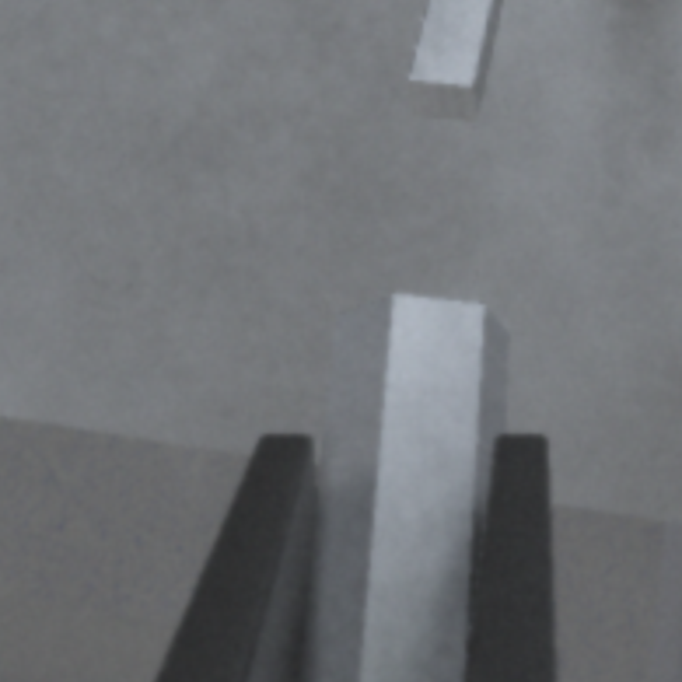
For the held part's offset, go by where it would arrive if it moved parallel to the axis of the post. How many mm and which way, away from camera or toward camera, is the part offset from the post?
3.6 mm toward the camera.
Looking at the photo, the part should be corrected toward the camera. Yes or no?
No
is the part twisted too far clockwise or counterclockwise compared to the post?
counterclockwise
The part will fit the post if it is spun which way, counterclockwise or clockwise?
clockwise
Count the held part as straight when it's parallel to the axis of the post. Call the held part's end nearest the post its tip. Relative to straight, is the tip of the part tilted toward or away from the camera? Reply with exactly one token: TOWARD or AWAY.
TOWARD
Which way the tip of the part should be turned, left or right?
It should be turned to the right.
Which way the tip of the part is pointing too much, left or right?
It points too much to the left.
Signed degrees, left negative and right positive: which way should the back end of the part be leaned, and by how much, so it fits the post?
-8°
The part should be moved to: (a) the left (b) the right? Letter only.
a
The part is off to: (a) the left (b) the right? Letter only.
b
